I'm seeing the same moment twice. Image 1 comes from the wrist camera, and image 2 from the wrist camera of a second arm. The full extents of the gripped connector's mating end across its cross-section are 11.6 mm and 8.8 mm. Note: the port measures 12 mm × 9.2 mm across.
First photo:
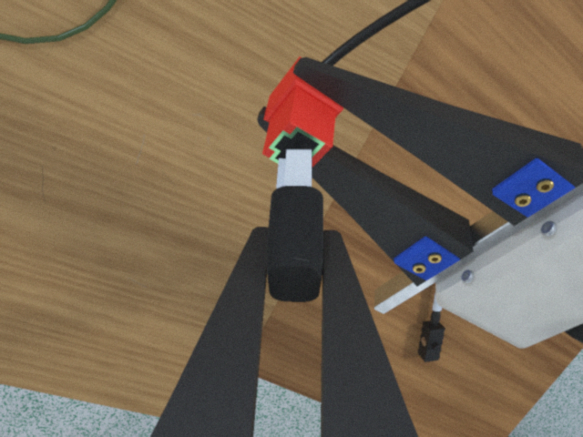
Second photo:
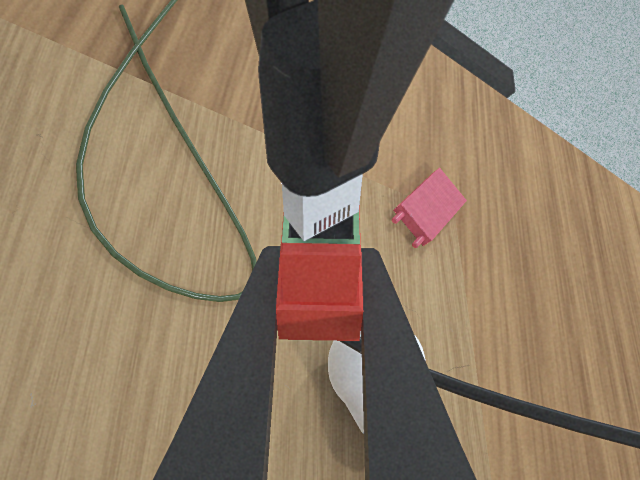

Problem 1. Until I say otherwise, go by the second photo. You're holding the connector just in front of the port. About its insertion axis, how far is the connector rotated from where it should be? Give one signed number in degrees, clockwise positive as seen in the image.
-34°
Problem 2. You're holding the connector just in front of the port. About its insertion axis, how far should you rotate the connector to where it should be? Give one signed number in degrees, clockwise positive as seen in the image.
+34°
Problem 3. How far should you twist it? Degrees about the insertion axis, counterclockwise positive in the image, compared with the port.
-34
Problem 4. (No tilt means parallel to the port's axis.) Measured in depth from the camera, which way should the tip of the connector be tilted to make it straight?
Toward the camera
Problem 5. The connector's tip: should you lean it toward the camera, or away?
toward
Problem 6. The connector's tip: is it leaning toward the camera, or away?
away
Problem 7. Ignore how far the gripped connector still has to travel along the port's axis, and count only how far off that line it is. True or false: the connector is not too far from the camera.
True
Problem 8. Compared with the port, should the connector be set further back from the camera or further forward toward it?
Further back
